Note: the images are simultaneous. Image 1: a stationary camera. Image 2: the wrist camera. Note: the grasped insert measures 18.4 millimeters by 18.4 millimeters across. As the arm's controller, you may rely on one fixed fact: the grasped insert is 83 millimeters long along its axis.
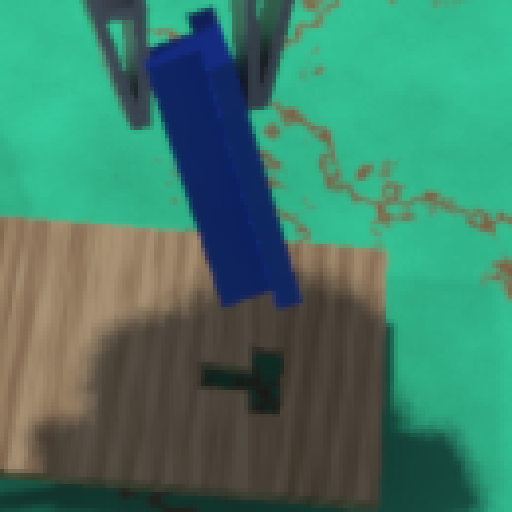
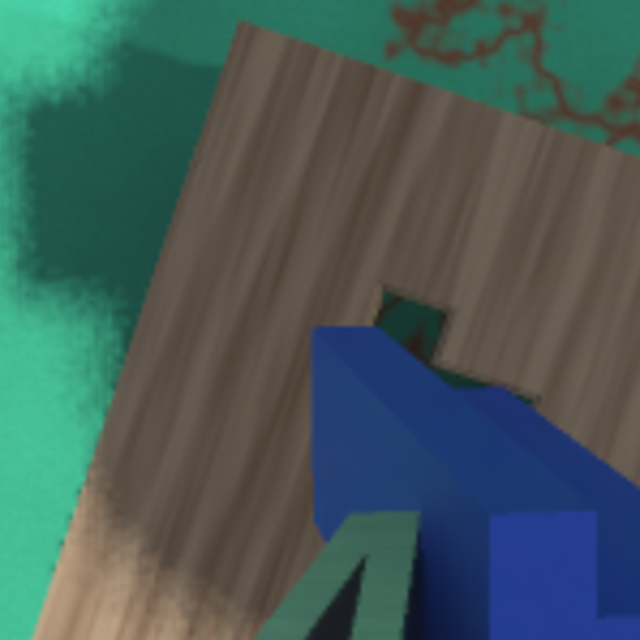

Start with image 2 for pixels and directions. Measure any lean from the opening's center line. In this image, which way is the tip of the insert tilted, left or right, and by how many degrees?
Left, 14 degrees
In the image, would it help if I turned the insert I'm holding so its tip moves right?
Yes
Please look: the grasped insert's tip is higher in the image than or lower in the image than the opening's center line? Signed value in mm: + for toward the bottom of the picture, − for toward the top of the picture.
-1.4
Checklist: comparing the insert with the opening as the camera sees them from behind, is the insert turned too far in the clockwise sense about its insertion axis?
No
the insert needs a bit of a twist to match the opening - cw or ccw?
cw
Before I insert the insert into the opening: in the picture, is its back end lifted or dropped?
Dropped
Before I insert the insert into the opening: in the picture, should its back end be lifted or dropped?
Lifted
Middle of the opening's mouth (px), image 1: [242, 376]
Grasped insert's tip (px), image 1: [255, 286]
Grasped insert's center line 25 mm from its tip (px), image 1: [235, 219]
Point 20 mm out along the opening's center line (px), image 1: [248, 325]
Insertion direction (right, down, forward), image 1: [-0.09, 0.72, 0.68]
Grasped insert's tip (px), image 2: [408, 421]
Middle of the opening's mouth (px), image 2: [438, 402]
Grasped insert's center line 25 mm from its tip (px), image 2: [457, 471]
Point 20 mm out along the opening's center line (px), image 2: [424, 419]
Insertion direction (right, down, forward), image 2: [0.00, -0.04, 1.00]
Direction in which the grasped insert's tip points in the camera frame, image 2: [-0.25, -0.12, 0.96]
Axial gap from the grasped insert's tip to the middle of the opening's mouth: 36.4 mm
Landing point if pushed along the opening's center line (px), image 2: [436, 390]
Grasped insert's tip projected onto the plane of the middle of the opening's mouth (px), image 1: [244, 380]
